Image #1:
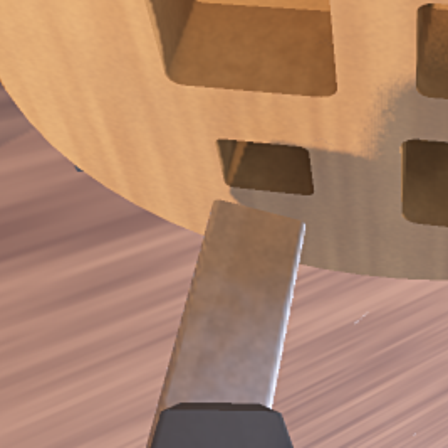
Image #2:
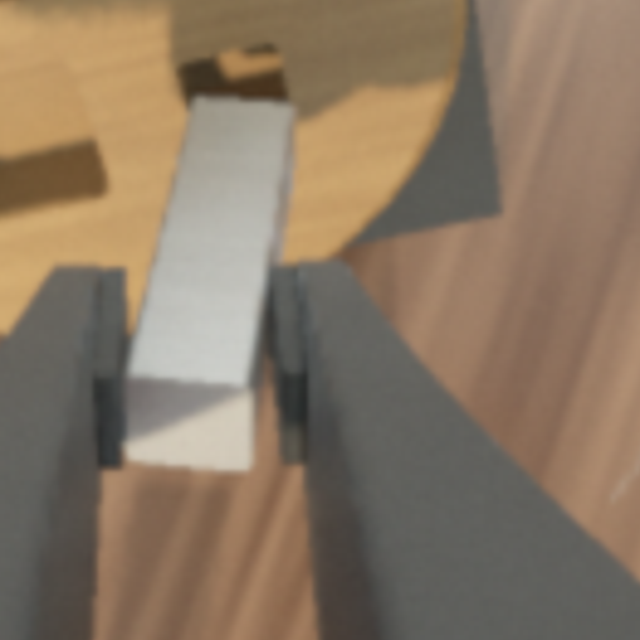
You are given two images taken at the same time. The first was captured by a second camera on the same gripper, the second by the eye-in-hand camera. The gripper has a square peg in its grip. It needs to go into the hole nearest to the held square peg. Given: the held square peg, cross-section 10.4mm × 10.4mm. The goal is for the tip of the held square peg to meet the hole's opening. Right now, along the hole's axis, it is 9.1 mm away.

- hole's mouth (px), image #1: [265, 167]
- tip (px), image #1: [253, 239]
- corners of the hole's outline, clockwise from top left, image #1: [213, 137], [308, 147], [314, 196], [225, 186]
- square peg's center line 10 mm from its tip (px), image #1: [235, 315]
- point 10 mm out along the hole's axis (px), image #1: [251, 246]
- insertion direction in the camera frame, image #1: [0.21, -0.74, 0.64]
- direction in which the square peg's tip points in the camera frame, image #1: [0.24, -0.59, 0.77]
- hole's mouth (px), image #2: [235, 96]
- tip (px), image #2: [243, 143]
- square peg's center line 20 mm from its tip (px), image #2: [217, 274]
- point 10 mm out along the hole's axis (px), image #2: [244, 149]
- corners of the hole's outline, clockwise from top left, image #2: [173, 64], [276, 42], [296, 126], [196, 148]
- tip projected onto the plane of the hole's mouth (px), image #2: [235, 95]
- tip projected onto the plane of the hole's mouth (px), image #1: [266, 167]
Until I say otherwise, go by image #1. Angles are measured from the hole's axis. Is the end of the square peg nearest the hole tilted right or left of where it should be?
right
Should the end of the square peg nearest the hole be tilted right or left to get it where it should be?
left
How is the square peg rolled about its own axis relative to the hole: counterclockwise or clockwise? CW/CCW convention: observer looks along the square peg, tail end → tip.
clockwise
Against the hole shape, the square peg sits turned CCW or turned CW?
CW
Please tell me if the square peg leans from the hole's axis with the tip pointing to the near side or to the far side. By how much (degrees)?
12° to the far side
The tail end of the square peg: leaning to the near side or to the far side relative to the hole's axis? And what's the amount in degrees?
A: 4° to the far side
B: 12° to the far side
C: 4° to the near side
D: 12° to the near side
D
